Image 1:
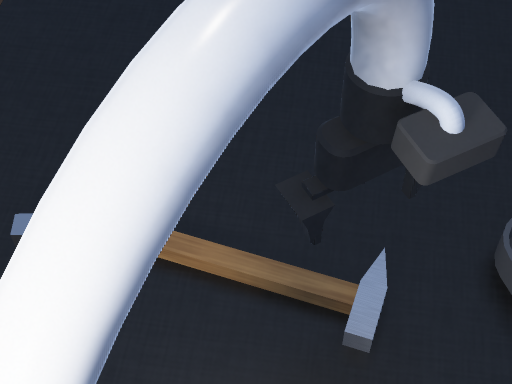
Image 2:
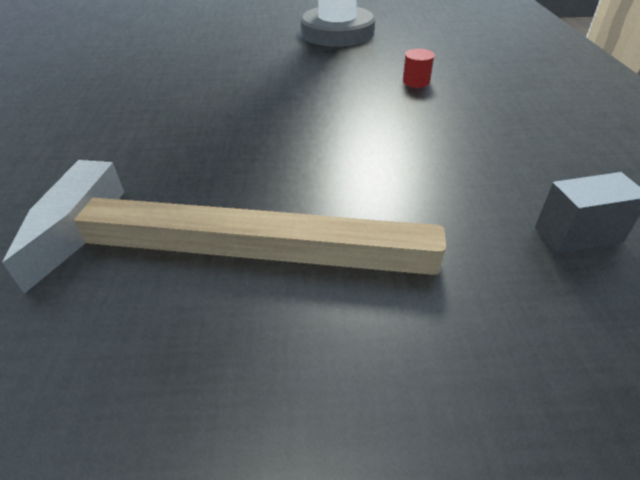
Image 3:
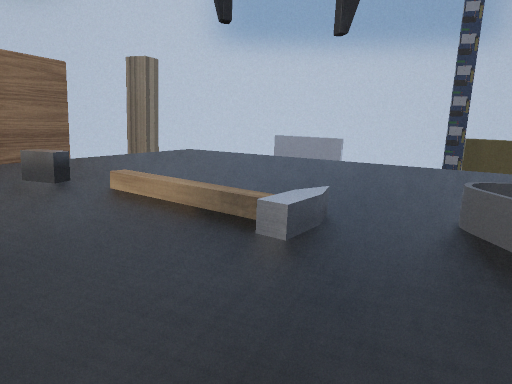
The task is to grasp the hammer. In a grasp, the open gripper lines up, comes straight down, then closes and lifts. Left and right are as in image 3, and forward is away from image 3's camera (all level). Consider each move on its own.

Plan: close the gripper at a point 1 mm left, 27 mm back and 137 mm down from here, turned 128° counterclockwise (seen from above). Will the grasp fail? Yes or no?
No

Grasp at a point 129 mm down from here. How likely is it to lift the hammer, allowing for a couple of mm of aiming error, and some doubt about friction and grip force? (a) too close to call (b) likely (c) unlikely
c

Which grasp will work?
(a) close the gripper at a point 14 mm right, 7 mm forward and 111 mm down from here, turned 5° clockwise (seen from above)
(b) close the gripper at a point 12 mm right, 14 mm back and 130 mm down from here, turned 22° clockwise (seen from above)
(b)

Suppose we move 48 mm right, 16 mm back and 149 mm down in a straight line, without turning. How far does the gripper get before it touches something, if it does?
About 127 mm
